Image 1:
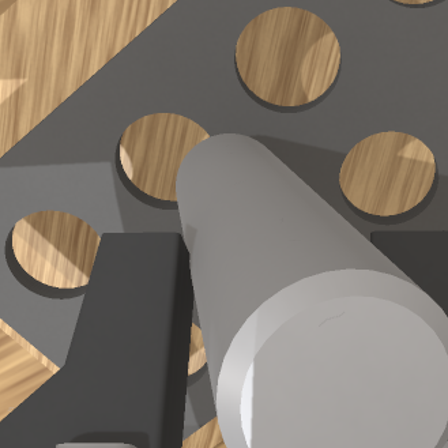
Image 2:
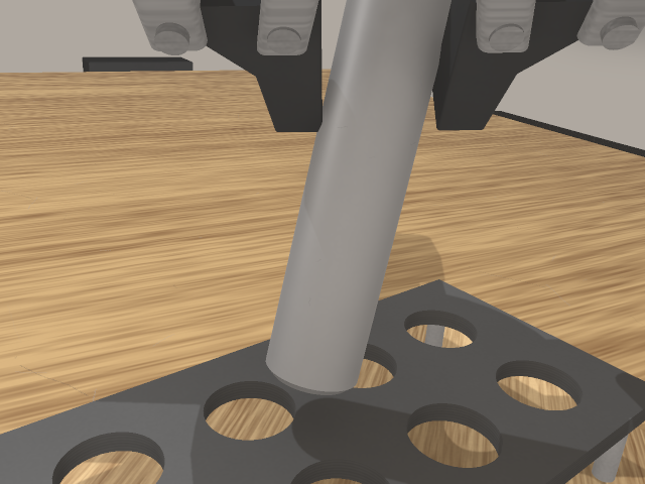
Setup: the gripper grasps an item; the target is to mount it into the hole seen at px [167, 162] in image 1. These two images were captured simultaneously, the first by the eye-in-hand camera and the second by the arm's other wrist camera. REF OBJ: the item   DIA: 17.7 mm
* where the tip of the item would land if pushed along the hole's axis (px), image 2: (307, 415)
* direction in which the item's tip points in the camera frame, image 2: [-0.22, 0.96, 0.19]
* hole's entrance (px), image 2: (250, 408)
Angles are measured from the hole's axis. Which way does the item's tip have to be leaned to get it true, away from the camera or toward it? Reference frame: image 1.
Toward
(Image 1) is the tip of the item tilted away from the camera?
yes
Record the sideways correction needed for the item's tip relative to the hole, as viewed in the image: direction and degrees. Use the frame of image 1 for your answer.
Right, 6°
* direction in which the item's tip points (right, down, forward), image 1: [-0.23, -0.21, 0.95]
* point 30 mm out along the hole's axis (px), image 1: (139, 233)
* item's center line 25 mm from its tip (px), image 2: (340, 249)
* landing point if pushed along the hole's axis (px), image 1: (232, 166)
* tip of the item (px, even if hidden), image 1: (229, 185)
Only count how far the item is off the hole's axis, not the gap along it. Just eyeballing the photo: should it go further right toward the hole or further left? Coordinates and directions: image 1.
It should go further left.
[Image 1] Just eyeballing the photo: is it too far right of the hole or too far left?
It's too far right.
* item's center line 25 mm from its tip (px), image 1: (246, 215)
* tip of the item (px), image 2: (310, 376)
